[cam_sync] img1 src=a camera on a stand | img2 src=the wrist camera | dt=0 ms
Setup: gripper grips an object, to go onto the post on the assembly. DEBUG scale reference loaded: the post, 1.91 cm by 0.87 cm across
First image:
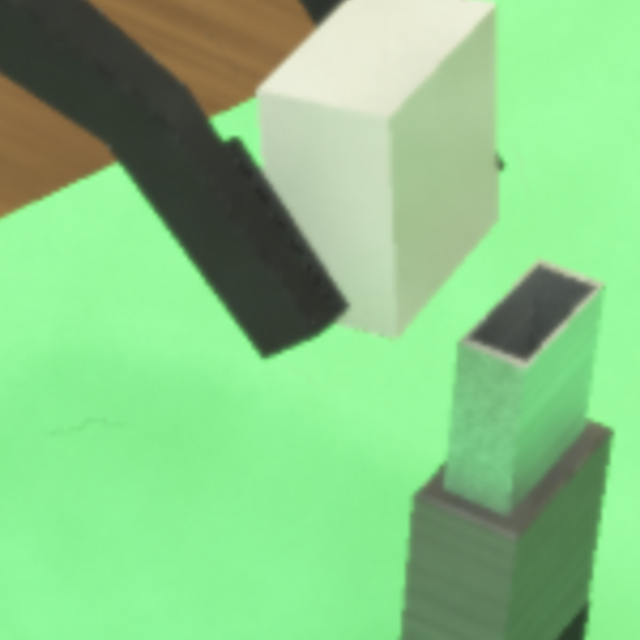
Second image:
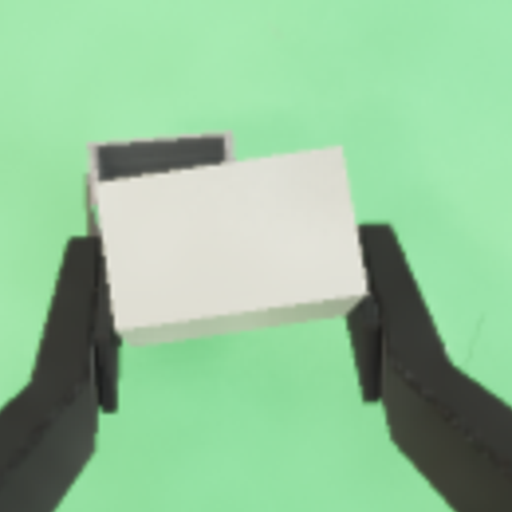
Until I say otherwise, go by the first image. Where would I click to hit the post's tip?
(532, 312)
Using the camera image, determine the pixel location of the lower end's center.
(387, 266)
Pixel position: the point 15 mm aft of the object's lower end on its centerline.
(382, 151)
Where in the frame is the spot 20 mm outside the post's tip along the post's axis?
(549, 165)
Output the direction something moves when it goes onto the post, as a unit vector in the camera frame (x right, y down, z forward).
[0.00, 0.73, 0.68]
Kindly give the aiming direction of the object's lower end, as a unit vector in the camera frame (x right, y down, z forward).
[0.09, 0.77, 0.63]
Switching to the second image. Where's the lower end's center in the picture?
(228, 269)
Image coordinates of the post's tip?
(162, 168)
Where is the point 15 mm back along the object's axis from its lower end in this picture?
(228, 253)
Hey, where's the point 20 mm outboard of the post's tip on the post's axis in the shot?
(153, 117)
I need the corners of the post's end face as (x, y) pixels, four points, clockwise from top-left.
(87, 142), (232, 130), (238, 194), (90, 205)
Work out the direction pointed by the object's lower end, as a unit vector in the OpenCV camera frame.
[0.07, 0.20, 0.98]
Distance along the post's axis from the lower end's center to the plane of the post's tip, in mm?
5 mm
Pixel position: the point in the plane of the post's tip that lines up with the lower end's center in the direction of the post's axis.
(228, 277)
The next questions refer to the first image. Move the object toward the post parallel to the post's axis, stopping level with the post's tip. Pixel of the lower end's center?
(384, 298)
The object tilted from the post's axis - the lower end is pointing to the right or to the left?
Right
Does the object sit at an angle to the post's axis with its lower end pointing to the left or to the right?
Right
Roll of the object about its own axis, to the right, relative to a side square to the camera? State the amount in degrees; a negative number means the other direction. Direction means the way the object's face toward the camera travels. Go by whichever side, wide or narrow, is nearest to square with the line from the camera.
-28
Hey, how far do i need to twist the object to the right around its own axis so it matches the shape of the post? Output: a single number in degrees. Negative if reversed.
-4
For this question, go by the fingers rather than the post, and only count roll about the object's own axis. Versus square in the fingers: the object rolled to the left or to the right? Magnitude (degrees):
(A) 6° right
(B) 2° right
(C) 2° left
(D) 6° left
A
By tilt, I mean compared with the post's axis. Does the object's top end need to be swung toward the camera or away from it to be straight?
The top end needs to be swung toward the camera.
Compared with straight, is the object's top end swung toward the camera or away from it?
The top end is swung away from the camera.
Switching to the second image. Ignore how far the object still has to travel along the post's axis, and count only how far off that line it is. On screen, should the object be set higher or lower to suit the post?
higher
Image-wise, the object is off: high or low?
Low
